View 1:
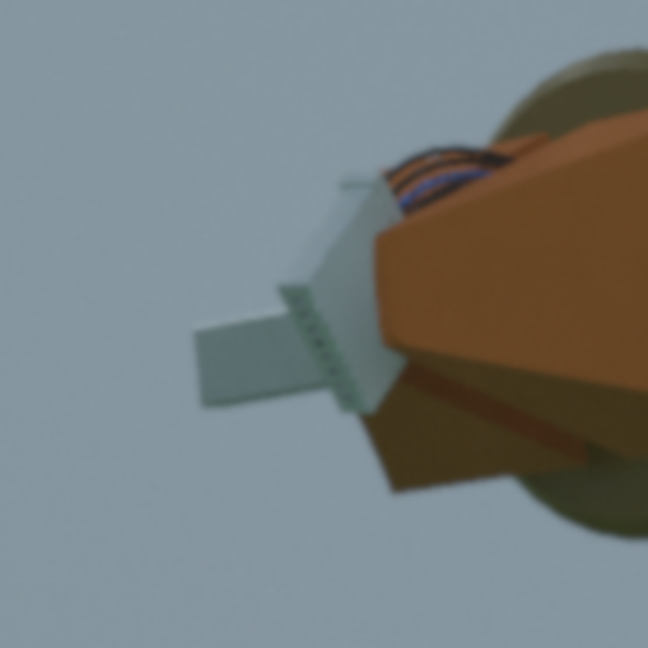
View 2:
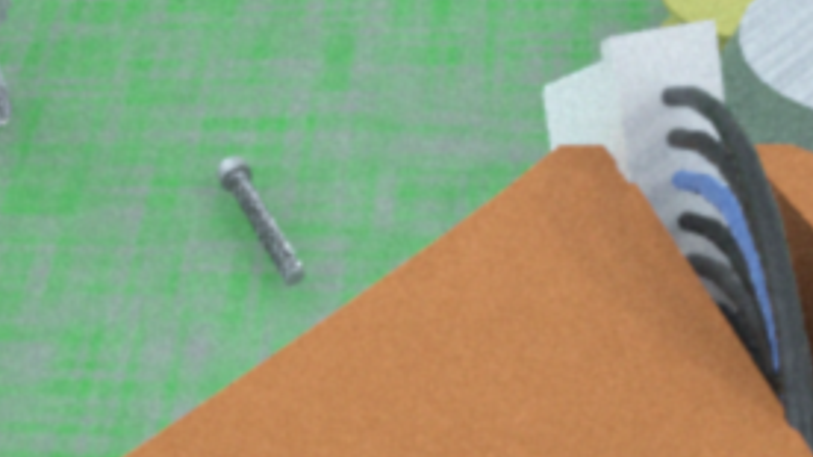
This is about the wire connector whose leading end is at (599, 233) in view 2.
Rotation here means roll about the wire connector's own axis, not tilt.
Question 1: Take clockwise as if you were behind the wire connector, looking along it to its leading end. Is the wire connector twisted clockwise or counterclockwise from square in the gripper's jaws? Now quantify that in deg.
counterclockwise, 9 deg

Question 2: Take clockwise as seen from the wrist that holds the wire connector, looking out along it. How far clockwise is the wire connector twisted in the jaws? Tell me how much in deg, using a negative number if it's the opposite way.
-9

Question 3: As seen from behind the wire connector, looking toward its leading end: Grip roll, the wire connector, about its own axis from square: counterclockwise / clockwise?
counterclockwise

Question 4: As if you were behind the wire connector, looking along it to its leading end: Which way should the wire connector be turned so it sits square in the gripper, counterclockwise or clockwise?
clockwise
